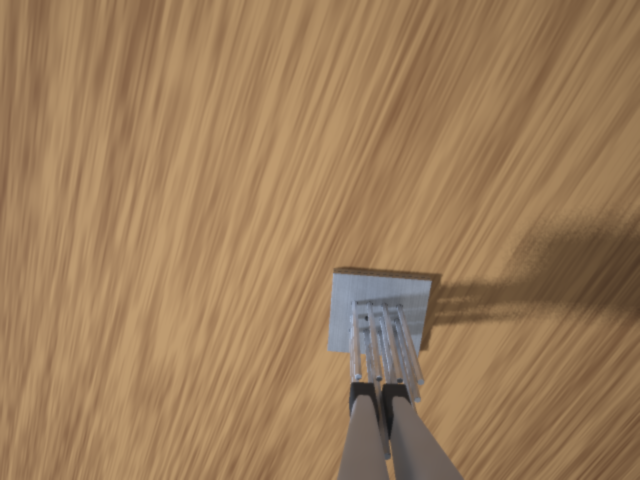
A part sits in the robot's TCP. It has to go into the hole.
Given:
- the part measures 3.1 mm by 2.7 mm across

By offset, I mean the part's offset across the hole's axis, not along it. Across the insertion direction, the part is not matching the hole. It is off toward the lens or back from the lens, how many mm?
Toward the lens, 1 mm.

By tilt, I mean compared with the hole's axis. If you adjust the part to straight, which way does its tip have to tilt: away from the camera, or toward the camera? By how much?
Toward the camera, 2 degrees

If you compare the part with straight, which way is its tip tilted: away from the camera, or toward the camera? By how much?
Away from the camera, 2 degrees
